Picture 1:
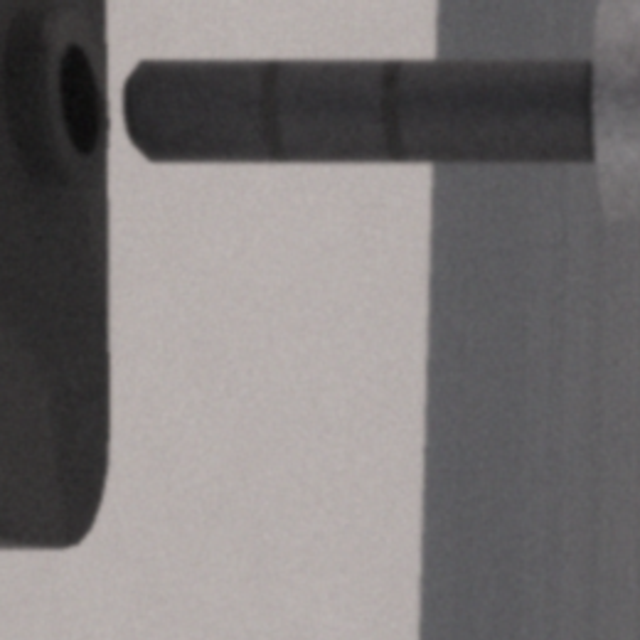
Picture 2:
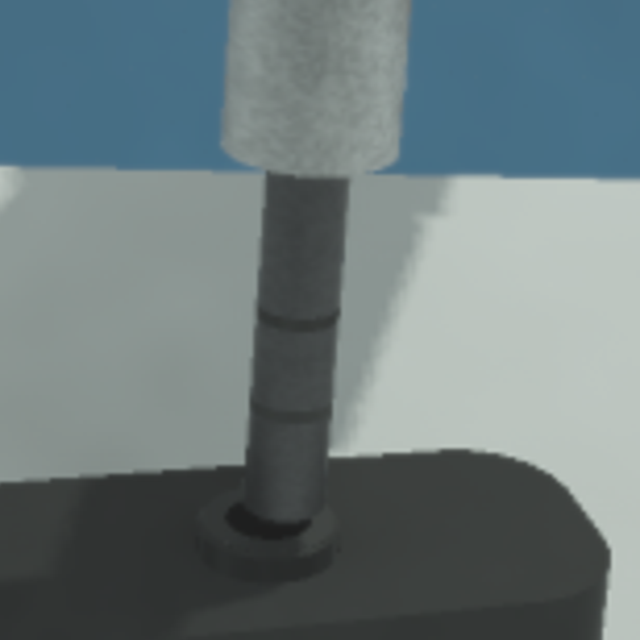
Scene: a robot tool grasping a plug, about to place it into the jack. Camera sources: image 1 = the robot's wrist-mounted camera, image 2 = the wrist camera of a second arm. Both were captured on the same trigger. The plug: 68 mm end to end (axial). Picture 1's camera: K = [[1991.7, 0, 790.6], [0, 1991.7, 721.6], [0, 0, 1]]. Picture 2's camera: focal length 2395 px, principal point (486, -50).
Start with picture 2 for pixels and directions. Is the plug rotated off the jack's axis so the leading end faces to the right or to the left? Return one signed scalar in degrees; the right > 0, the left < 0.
0
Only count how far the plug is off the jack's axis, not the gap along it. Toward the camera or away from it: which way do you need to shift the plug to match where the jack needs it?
Away
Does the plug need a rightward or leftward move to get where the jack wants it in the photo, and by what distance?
Leftward, 1.1 mm
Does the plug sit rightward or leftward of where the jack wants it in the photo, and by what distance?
Rightward, 1.1 mm
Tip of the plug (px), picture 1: (133, 111)
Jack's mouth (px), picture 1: (79, 100)
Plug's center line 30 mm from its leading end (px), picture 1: (605, 111)
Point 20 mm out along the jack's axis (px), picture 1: (401, 100)
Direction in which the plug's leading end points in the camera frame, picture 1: [-1.00, 0.00, 0.02]
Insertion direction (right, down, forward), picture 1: [-1.00, 0.00, 0.02]
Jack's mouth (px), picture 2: (268, 518)
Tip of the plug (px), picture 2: (283, 512)
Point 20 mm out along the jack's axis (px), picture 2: (285, 282)
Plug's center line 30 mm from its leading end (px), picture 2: (310, 145)
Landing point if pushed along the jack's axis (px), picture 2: (281, 538)
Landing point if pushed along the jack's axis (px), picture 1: (98, 111)
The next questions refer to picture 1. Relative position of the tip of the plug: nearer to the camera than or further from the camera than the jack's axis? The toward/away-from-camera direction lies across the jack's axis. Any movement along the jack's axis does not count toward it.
Further
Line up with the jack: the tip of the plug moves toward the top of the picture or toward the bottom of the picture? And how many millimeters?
Up, 0.7 mm
